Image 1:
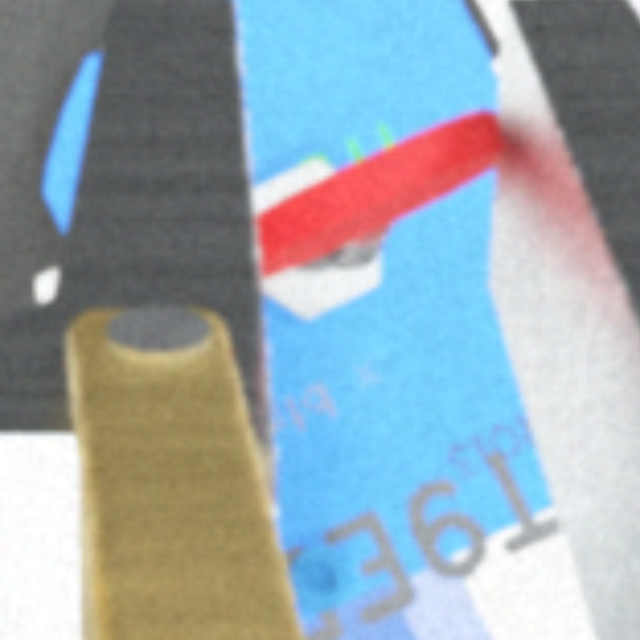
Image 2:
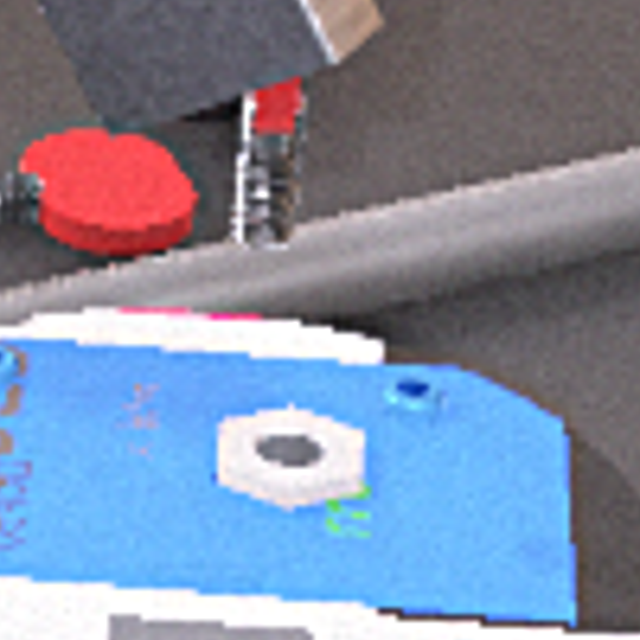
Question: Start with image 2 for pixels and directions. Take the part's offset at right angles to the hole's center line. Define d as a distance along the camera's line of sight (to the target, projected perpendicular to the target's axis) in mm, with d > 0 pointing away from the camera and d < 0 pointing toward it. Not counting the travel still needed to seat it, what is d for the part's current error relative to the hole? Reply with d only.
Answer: -0.7

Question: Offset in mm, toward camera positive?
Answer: 0.7 mm

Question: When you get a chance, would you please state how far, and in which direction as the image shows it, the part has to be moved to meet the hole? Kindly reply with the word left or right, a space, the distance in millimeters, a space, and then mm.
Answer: right 3.2 mm
